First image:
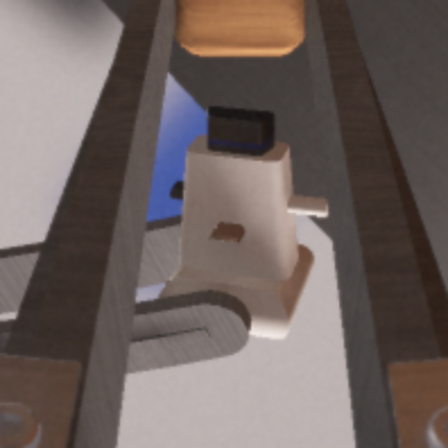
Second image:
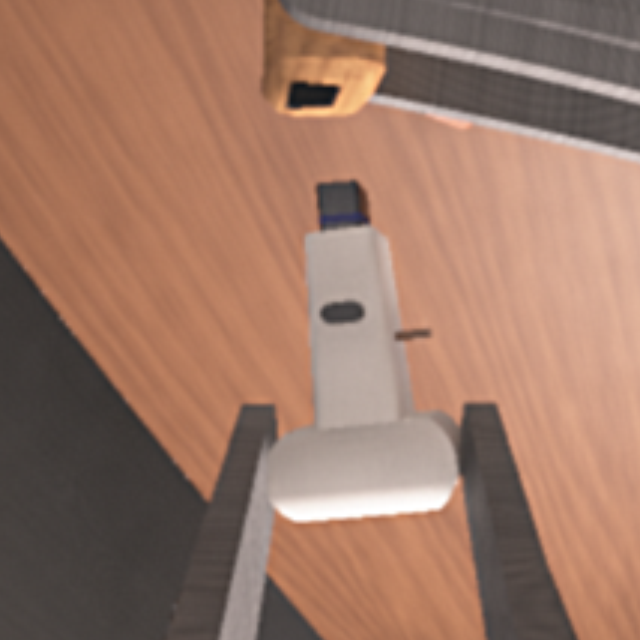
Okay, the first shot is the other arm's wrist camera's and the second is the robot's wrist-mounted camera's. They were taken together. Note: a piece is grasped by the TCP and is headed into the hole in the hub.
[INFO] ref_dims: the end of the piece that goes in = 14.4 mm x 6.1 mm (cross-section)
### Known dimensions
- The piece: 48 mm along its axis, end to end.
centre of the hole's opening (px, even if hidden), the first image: (236, 40)
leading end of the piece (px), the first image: (237, 113)
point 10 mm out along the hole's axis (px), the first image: (236, 85)
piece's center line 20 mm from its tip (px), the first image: (238, 200)
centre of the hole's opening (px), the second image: (312, 96)
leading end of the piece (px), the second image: (342, 188)
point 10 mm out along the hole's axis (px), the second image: (312, 159)
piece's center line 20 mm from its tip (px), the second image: (357, 319)
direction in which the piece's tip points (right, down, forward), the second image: [-0.11, -0.99, -0.01]
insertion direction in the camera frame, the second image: [-0.01, -1.00, 0.01]
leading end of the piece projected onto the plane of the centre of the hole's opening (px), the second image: (342, 97)
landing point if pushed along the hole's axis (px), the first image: (237, 49)
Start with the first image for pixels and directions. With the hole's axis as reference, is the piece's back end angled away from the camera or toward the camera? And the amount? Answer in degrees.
6° toward
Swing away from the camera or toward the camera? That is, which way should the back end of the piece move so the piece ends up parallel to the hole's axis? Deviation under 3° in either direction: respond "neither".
away
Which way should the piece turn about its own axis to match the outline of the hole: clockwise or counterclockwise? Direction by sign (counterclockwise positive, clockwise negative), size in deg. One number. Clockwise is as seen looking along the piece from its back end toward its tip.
-16
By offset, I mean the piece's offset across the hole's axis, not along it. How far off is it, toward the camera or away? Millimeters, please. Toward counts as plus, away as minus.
+5 mm
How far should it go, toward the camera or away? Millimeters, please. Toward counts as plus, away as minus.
-5 mm
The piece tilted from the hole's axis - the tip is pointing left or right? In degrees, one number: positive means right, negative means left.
0
